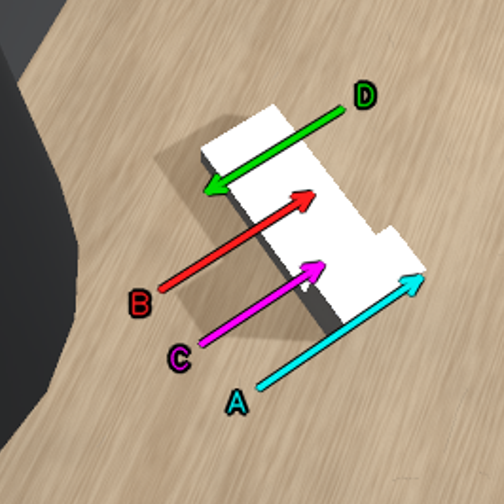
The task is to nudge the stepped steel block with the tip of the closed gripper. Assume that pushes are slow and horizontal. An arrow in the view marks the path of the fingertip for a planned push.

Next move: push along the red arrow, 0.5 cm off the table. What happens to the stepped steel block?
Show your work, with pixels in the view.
The push goes from (161, 289) to (310, 194).
In the view, it goes mostly right.
The center of mass is at (315, 233). Projected to the push's height, it's at (313, 238).
The push's line passes above the center of mass.
Pushing right, above the center of mass, turns it clockwise.
Answer: It slides, and turns clockwise by about 35° (seen from above).
